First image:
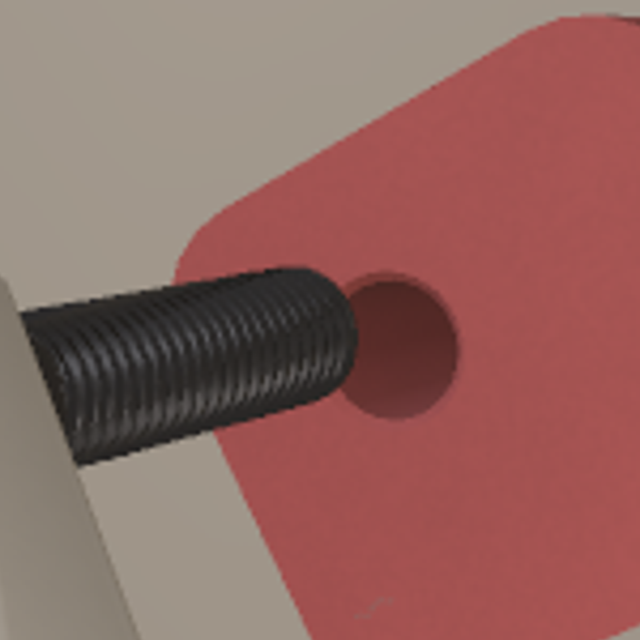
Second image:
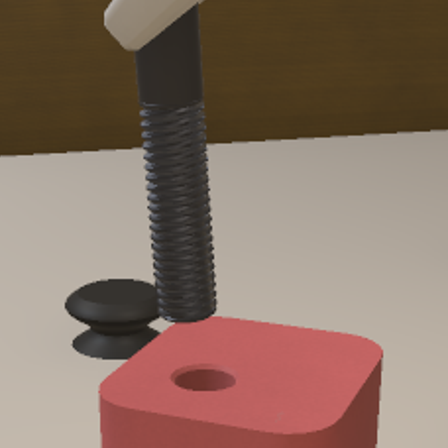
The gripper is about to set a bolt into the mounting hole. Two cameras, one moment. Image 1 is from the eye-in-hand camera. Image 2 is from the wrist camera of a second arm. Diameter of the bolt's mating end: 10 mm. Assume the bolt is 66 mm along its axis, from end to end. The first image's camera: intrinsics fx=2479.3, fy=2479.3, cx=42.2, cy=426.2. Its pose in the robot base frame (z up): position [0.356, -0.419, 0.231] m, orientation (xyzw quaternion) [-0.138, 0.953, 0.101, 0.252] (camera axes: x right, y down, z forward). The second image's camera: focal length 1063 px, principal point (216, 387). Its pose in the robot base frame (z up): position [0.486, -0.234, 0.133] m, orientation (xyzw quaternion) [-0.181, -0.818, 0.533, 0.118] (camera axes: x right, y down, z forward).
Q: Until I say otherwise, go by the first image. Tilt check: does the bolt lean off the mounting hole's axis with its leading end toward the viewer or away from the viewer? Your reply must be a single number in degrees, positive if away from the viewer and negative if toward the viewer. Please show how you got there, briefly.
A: If it were straight, the bolt would be seen about 25° from end-on
It's seen about 31° from end-on
Its back end leans 31 - 25 = 6° away from the viewer, so its leading end points toward the viewer
So: -6
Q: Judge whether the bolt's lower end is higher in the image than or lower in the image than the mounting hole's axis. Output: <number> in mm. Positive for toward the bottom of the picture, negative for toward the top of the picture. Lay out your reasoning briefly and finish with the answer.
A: Leading end at (298, 334), mounting hole at (387, 351)
Gap along the axis ≈ 11.5 mm
Pushed straight in, it lands at (364, 320)
Its miss has a component of 35.8 px toward the top of the picture
Scale that way ≈ 13.69 px/mm
Offset = 35.8 / 13.69 = 2.6 mm
So: -2.6
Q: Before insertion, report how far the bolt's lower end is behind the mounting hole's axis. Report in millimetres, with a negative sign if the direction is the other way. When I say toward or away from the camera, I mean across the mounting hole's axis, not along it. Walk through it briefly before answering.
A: The first image: leading end at (298, 334), mounting hole at (387, 351)
The second image: leading end at (187, 311), mounting hole at (205, 377)
Let g be the gap along the axis, d the offset away from the first image's camera, and s the offset downward in the first image
s ≈ -2.6 mm
In the first image it looks 5.6 mm out along the axis: 0.4 g + 0.92 d + 0.02 s = 5.6
In the second image it looks 10.7 mm out along the axis: 0.92 g - 0.32 d - 0.23 s = 10.7
Solving: g = 11.4 mm, d = 1.2 mm
So: 1.2
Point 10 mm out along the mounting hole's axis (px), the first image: (331, 365)
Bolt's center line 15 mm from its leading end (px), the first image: (181, 360)
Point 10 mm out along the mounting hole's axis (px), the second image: (204, 320)
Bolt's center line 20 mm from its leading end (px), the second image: (178, 193)
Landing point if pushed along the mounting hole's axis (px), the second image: (188, 376)
